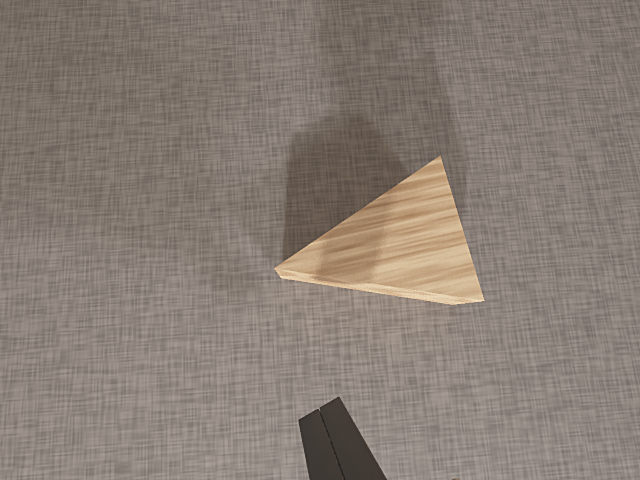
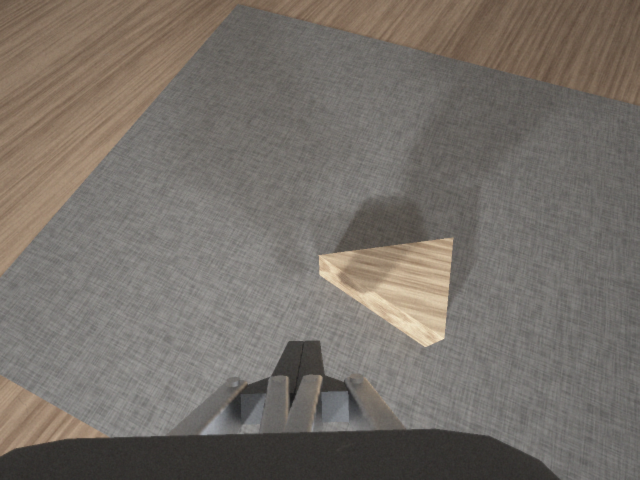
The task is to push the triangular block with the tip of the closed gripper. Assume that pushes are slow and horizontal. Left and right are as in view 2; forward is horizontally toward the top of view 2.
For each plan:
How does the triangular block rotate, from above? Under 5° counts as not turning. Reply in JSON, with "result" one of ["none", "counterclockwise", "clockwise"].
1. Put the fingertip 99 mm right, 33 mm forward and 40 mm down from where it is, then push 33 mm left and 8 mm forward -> {"result": "none"}
